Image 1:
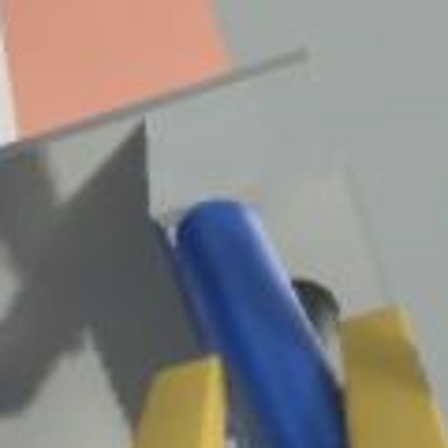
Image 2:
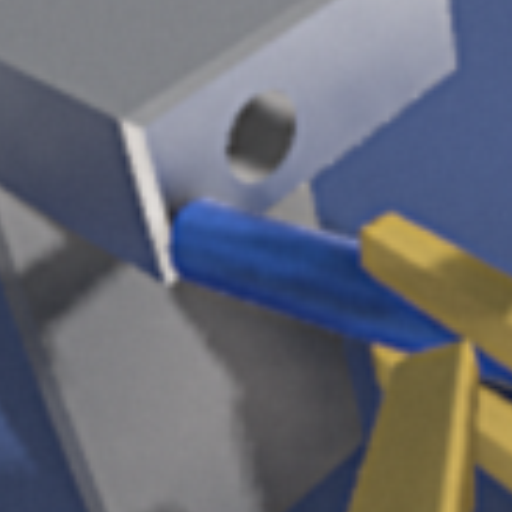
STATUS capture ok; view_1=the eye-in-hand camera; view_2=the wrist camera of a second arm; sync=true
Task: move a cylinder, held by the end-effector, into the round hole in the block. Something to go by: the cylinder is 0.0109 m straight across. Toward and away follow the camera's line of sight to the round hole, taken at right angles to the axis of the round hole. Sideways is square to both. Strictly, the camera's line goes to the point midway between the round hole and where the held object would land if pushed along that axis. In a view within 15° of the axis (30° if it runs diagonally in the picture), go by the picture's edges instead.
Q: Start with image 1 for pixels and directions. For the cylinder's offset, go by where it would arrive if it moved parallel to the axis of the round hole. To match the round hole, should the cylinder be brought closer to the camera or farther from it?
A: Farther
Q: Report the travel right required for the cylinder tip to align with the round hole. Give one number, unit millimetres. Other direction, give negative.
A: +7
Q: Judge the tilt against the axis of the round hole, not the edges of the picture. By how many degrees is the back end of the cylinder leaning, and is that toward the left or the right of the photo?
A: 6°, toward the right.
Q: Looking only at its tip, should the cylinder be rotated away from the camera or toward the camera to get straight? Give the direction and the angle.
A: Away from the camera, 4°
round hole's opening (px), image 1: x=292, y=322
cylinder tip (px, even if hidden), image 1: x=215, y=235
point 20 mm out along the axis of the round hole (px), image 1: x=312, y=400
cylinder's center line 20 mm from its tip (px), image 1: x=250, y=314
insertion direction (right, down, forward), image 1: [-0.10, -0.26, 0.96]
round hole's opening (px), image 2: x=262, y=136
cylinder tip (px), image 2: x=192, y=238
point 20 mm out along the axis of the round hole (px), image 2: x=375, y=187
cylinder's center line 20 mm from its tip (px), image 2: x=311, y=275
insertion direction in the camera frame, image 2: [-0.79, -0.24, 0.57]
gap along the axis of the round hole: 2 mm
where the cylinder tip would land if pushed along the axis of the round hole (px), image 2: x=182, y=233
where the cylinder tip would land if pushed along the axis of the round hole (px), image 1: x=214, y=229
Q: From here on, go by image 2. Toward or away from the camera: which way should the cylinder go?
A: Away from the camera
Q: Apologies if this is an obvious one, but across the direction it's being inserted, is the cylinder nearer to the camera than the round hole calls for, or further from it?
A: nearer
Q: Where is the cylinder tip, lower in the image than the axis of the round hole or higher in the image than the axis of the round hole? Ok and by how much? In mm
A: 16 mm lower
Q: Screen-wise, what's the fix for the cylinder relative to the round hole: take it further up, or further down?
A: Take it further up on the screen.
